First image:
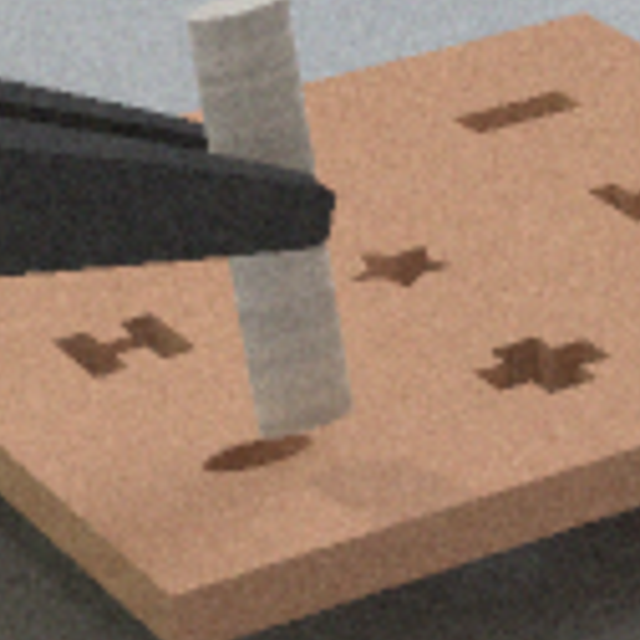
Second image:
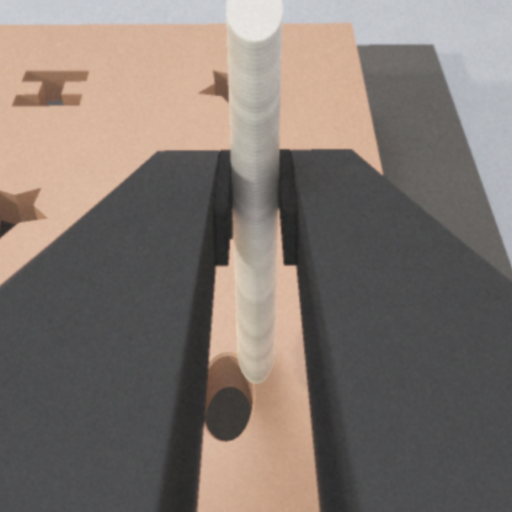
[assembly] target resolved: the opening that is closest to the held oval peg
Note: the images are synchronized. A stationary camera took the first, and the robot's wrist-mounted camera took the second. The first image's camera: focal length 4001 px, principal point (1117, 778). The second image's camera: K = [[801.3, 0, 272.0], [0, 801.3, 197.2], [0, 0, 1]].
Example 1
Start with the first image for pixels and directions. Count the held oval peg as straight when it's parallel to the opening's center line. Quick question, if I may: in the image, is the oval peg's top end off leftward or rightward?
It is off 2° leftward.

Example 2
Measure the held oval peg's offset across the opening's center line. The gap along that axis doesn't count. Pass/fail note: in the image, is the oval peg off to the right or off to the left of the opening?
Off to the right

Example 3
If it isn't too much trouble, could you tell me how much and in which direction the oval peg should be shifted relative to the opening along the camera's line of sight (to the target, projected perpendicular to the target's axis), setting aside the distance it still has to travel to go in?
2 mm away from the camera
